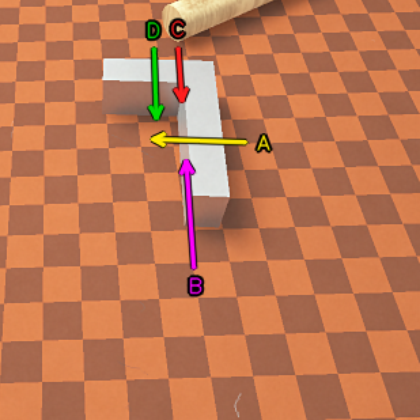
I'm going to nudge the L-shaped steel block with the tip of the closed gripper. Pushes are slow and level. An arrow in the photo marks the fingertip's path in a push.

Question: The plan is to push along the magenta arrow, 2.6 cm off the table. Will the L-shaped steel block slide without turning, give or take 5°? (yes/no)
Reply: yes
